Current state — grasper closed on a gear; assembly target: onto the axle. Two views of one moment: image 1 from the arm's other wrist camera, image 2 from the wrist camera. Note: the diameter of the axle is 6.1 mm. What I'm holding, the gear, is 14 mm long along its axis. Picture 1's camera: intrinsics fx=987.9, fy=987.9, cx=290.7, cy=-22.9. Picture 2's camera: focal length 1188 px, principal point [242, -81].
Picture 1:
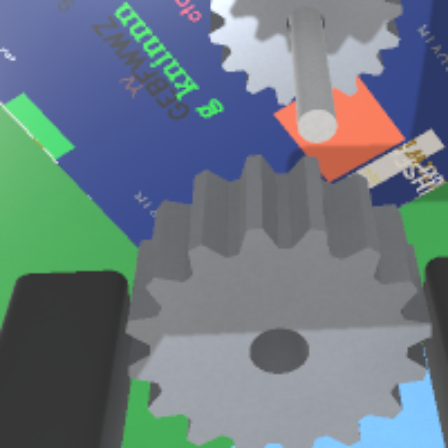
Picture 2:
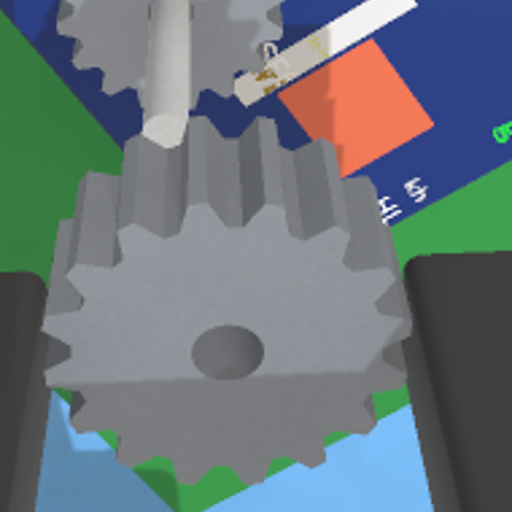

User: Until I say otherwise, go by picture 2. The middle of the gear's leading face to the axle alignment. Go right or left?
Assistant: left
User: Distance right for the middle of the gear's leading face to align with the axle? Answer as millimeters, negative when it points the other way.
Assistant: -7.0
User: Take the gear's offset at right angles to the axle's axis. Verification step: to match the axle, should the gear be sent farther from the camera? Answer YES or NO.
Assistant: YES
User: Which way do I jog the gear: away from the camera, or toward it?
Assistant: away
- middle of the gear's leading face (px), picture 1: [276, 269]
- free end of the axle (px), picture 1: [317, 126]
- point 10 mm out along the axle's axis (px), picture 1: [321, 165]
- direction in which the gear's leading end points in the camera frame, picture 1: [-0.04, -0.41, 0.91]
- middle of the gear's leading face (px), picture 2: [224, 255]
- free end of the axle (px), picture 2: [165, 134]
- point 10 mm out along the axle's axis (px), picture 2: [163, 180]
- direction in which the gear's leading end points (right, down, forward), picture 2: [-0.04, -0.41, 0.91]
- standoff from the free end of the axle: 28.1 mm
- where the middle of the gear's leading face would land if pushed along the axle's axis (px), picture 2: [219, 112]
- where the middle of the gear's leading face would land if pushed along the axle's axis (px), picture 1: [271, 144]
